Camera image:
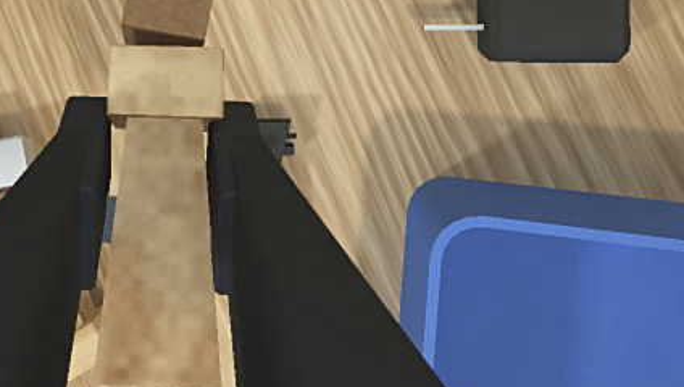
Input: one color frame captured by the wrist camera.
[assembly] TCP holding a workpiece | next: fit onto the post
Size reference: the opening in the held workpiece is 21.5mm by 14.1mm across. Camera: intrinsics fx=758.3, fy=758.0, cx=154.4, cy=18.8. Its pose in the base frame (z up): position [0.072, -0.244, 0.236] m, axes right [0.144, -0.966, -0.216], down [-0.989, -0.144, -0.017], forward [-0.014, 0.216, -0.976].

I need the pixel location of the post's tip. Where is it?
[162, 45]
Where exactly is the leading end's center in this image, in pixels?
[166, 60]
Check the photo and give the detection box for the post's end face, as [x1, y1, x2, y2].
[120, 23, 205, 63]
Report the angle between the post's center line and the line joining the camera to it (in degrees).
79
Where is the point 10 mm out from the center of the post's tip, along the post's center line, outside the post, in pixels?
[151, 101]
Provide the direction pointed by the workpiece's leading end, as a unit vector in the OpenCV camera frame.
[0.03, -0.97, 0.24]
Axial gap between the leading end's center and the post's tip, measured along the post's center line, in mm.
2.0 mm
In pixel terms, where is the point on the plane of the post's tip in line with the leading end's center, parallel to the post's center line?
[168, 49]
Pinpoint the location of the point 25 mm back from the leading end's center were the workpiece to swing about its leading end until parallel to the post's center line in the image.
[138, 202]
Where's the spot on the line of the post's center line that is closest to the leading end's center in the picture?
[160, 56]
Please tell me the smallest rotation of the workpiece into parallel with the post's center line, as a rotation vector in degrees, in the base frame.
[-2, 2, -9]
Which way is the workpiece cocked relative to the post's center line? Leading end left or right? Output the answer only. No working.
left
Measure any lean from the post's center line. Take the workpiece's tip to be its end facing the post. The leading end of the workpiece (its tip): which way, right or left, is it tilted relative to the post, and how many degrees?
Left, 9°
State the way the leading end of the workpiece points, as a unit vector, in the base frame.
[0.96, 0.16, -0.22]
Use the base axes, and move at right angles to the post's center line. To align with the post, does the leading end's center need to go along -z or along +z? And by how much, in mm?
2.7 mm +z
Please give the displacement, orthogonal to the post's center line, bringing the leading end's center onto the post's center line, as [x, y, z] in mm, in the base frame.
[0.7, 0.7, 2.7]
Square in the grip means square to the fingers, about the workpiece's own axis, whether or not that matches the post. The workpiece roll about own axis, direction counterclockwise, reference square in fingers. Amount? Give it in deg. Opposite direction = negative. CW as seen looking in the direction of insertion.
0
